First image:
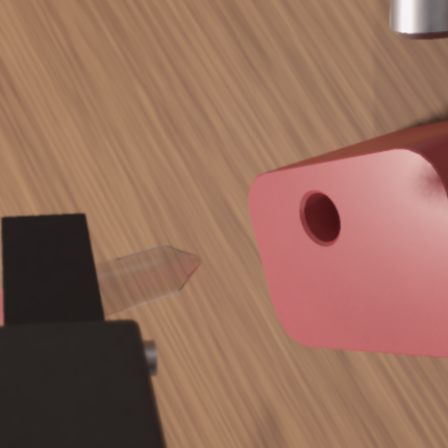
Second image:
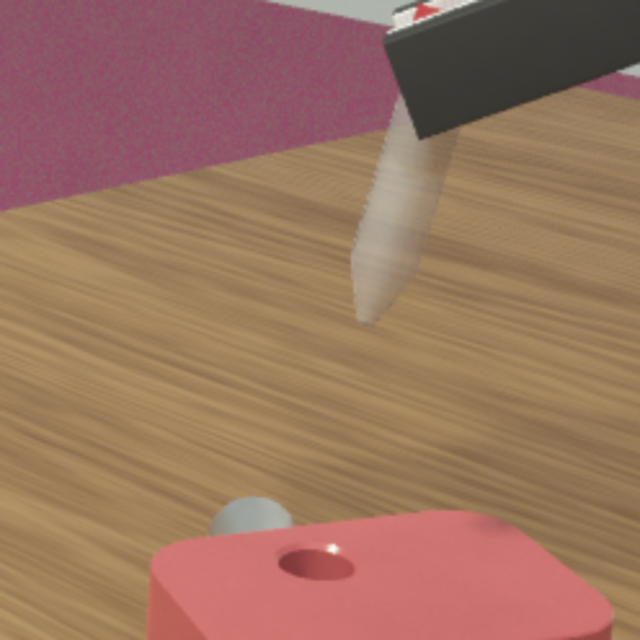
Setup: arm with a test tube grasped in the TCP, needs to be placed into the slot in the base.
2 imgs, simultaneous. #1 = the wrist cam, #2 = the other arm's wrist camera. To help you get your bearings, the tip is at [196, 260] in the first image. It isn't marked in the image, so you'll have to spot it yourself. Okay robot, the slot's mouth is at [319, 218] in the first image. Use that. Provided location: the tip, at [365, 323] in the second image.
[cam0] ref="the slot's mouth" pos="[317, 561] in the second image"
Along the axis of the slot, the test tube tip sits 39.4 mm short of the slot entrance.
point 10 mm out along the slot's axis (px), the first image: [287, 229]
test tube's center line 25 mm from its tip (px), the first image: [114, 285]
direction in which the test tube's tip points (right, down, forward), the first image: [0.73, -0.20, 0.65]
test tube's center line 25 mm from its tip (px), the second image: [412, 168]
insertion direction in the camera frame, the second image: [-0.07, 0.95, 0.30]
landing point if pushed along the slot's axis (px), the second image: [342, 554]
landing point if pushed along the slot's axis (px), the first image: [333, 212]
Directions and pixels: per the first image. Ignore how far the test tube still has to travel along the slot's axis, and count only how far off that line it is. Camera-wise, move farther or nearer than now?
Farther
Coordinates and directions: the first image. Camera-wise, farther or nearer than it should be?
Nearer
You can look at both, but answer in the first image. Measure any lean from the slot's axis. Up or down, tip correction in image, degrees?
Up 1.7°
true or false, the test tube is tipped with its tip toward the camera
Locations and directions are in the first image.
false
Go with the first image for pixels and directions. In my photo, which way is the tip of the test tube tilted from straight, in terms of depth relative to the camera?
Away from the camera
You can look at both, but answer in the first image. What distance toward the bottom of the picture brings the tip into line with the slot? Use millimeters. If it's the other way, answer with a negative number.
0.2
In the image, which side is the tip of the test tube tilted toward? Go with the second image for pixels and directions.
Left
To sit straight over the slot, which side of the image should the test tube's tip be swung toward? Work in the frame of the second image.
Right
